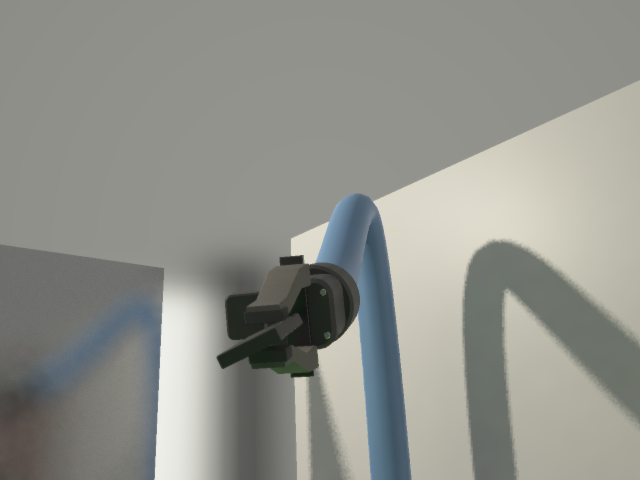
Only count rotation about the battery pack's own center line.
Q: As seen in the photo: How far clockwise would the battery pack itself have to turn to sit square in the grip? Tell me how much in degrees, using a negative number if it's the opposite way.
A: 22

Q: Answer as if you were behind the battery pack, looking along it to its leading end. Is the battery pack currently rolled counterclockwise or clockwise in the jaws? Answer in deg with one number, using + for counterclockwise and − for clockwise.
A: -22
